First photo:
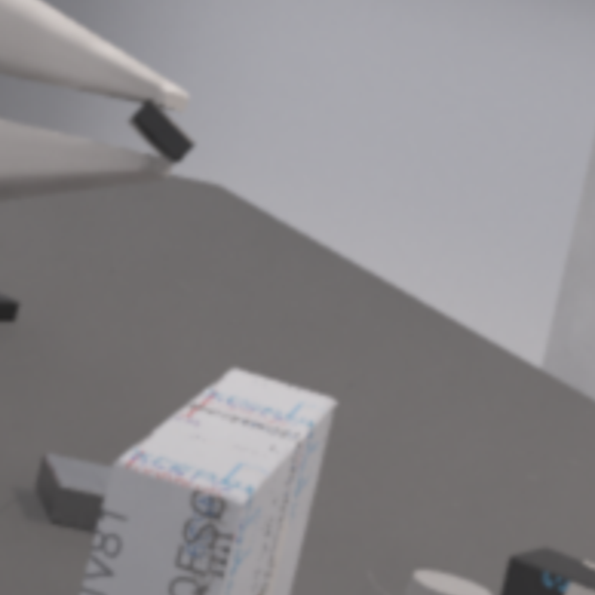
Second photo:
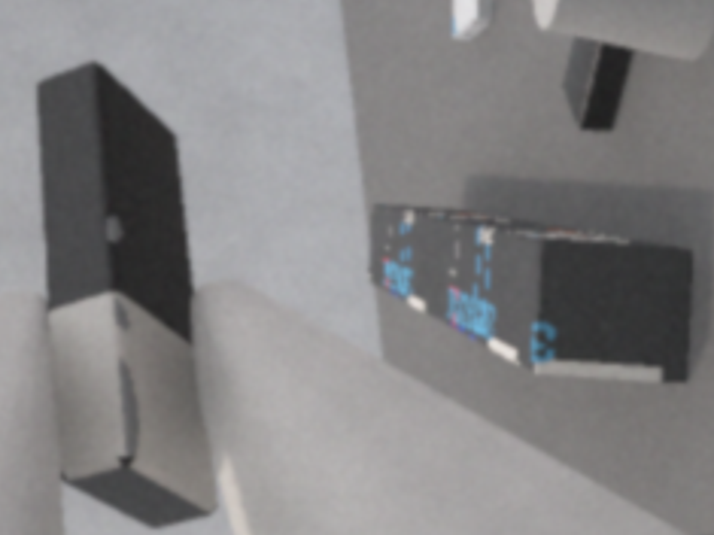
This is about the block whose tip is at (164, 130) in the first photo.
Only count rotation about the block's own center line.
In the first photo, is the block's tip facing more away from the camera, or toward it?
Toward

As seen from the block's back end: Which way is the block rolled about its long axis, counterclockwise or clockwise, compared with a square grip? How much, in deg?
30.2° counterclockwise
